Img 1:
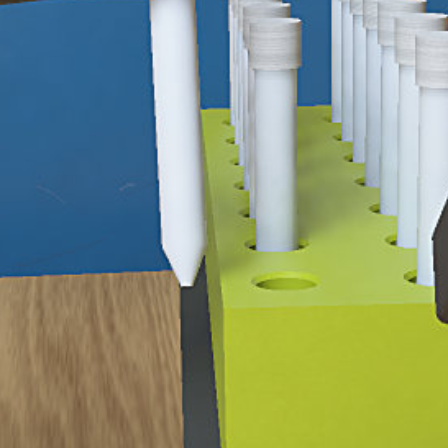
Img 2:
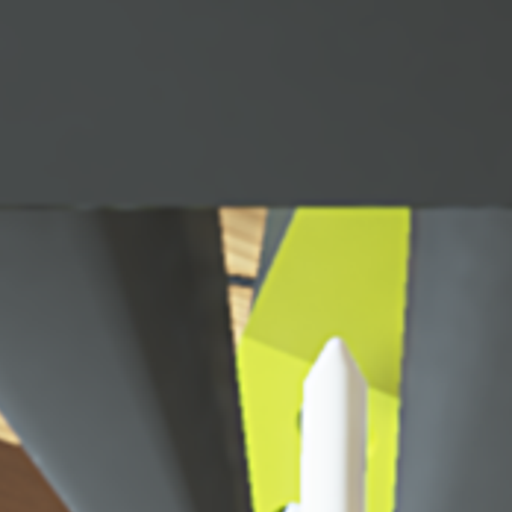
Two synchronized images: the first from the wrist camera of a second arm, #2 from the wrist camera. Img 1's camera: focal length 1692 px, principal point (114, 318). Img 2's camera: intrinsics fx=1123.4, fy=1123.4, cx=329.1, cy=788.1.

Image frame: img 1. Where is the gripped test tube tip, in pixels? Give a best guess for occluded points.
(186, 286)
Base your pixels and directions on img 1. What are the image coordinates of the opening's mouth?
(286, 280)
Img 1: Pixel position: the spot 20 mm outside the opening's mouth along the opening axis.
(285, 170)
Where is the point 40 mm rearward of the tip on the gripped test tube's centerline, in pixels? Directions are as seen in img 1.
(175, 60)
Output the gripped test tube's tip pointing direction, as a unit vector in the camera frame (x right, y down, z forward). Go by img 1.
[0.05, 1.00, 0.00]
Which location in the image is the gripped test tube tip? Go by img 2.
(337, 344)
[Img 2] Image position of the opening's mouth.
(336, 432)
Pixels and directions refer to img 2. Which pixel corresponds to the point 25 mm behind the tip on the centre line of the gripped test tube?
(334, 505)
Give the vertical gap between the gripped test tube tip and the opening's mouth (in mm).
0.4 mm
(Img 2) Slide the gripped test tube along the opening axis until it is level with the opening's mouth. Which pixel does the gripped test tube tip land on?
(338, 341)
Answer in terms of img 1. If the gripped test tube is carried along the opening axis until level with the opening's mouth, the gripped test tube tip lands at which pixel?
(187, 288)
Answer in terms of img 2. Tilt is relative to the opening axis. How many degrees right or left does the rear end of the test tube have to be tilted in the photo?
17° left.
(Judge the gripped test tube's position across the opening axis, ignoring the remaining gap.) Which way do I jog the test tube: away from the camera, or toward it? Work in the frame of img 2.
away
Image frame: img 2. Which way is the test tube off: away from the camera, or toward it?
toward
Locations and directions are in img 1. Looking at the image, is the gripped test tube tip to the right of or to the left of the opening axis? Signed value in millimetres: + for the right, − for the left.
-17.6
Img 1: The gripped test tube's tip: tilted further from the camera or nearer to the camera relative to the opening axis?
nearer
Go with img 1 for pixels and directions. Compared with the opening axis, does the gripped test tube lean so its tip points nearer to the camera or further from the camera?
nearer
